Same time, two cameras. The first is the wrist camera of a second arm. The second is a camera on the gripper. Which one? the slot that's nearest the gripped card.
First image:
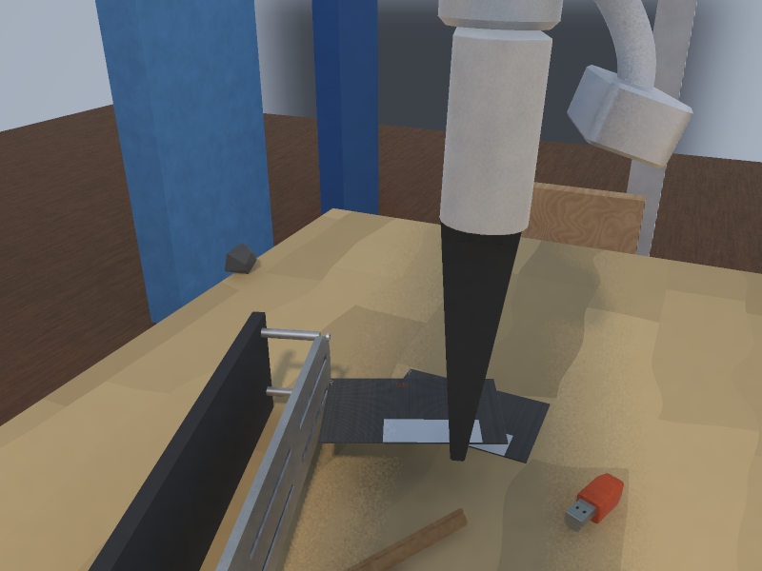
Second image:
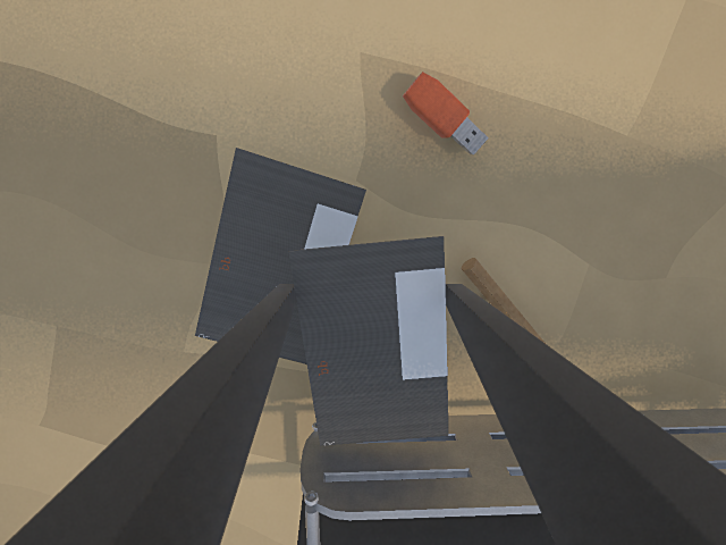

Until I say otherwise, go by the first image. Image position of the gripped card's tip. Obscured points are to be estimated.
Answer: (324, 408)

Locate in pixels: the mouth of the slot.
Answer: (315, 420)

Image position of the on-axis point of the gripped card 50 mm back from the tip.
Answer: (426, 408)

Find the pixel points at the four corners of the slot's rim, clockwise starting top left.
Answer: (327, 385), (327, 390), (302, 461), (302, 456)

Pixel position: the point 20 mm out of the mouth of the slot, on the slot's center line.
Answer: (356, 423)

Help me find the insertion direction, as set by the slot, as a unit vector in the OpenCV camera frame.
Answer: [-0.99, -0.05, 0.12]

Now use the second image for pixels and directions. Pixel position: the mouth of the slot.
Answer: (391, 438)

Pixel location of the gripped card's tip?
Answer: (384, 440)

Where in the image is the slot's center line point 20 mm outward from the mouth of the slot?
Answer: (393, 399)

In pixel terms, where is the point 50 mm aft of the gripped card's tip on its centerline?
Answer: (374, 335)

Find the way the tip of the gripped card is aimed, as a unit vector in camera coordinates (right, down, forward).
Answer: [0.10, 0.94, 0.32]

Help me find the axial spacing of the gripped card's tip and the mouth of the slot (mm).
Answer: 3.6 mm

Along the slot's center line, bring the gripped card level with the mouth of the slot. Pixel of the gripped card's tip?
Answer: (384, 447)

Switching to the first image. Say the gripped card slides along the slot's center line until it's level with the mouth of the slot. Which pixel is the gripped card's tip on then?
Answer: (317, 407)

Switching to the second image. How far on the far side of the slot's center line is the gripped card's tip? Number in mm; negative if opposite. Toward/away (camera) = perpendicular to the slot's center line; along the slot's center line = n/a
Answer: -5.2

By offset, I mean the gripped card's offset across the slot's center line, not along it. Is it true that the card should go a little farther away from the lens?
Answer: Yes

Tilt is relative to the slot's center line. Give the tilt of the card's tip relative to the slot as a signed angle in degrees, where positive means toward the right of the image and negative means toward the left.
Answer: +5°

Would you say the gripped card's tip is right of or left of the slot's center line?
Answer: Left

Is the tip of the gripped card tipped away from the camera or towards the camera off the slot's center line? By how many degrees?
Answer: Away, 2 degrees

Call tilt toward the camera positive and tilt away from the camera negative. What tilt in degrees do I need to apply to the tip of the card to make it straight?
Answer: +2°

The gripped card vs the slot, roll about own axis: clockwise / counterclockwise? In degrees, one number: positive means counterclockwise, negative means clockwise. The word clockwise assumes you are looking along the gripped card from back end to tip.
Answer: -2

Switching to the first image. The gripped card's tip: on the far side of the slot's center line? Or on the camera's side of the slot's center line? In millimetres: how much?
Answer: Far side, 0.1 mm
